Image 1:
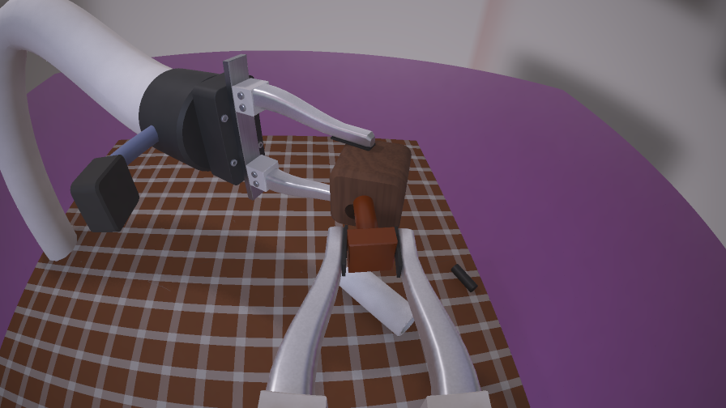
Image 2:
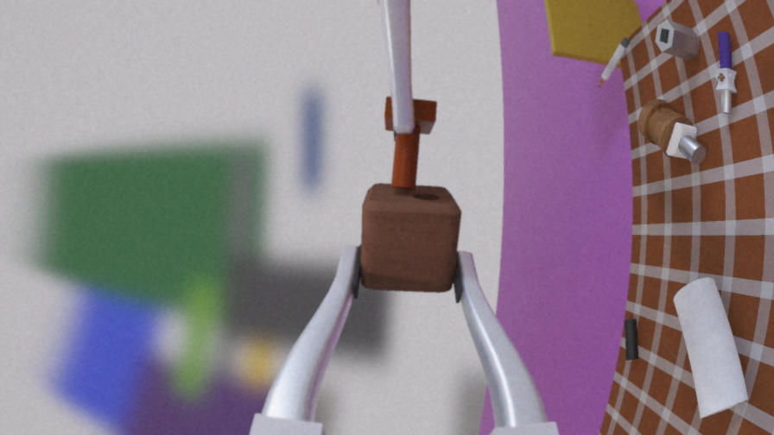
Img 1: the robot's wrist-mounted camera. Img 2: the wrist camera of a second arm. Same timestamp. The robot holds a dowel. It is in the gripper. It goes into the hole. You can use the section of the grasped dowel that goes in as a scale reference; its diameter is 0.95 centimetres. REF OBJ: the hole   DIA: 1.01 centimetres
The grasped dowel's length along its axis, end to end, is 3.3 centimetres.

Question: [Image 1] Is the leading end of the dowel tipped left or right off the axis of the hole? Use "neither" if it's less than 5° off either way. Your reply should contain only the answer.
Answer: left
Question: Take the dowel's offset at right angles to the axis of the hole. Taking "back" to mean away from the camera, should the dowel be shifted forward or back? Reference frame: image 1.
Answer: back
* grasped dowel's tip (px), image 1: [363, 202]
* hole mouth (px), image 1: [354, 212]
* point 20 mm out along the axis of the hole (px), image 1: [344, 241]
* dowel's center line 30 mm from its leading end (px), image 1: [371, 253]
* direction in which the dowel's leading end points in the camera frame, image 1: [-0.11, -0.69, 0.72]
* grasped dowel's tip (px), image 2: [403, 188]
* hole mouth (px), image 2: [426, 196]
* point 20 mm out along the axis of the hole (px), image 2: [430, 142]
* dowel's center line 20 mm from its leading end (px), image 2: [407, 136]
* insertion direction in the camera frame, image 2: [-0.04, 0.95, 0.30]
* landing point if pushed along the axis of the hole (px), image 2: [403, 192]
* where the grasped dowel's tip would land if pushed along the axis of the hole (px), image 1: [364, 200]
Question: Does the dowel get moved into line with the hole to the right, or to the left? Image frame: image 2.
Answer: right
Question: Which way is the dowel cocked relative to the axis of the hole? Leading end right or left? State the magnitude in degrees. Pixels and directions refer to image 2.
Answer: left, 1°
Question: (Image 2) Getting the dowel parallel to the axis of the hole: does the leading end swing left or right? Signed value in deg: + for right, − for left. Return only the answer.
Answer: 1
